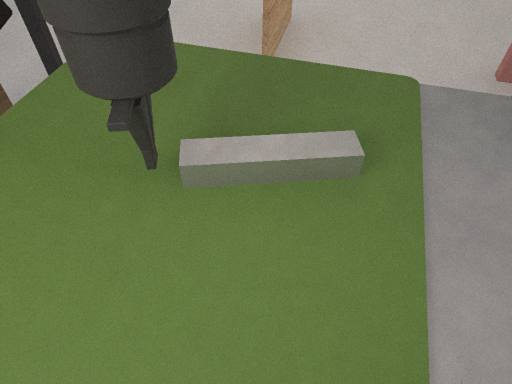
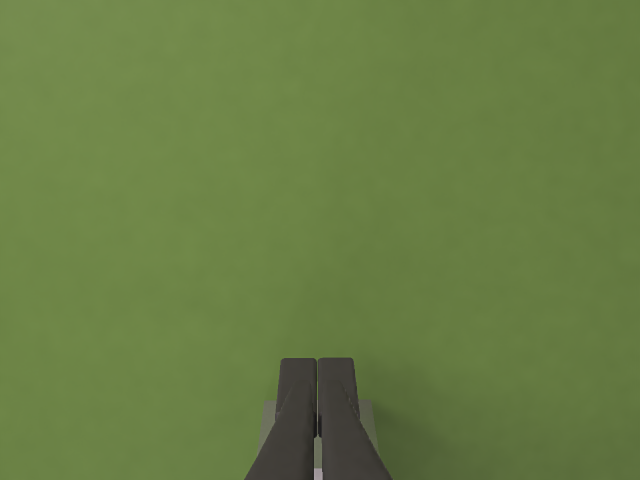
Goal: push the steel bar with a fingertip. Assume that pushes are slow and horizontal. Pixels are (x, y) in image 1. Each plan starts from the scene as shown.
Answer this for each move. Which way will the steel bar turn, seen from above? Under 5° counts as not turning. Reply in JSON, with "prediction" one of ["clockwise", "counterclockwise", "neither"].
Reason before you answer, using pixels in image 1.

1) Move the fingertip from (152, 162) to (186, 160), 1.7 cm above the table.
Center of mass: (270, 158)
The line of the push goes through the center of mass.
That leaves almost no lever to turn it.
Answer: {"prediction": "neither"}

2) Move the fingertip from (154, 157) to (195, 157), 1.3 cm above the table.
Center of mass: (270, 158)
Looking along the push, its line passes 0.1 cm left of the center of mass.
That leaves almost no lever to turn it.
Answer: {"prediction": "neither"}

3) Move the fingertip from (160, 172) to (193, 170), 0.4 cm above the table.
Center of mass: (270, 158)
The line of the push goes through the center of mass.
That leaves almost no lever to turn it.
Answer: {"prediction": "neither"}

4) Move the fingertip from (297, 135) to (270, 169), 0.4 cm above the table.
Center of mass: (270, 158)
Looking along the push, its line passes 0.2 cm left of the center of mass.
The fingertip meets that side 35° from head-on, so it slides along it, and the force ends up left of the center of mass.
That turns it clockwise.
Answer: {"prediction": "clockwise"}

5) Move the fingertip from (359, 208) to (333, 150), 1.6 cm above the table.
Center of mass: (270, 158)
Looking along the push, its line passes 5.6 cm right of the center of mass.
Pushing on the right turns it counterclockwise.
Answer: {"prediction": "counterclockwise"}

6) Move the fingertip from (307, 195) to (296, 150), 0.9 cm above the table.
Center of mass: (270, 158)
Looking along the push, its line passes 2.5 cm right of the center of mass.
Pushing on the right turns it counterclockwise.
Answer: {"prediction": "counterclockwise"}
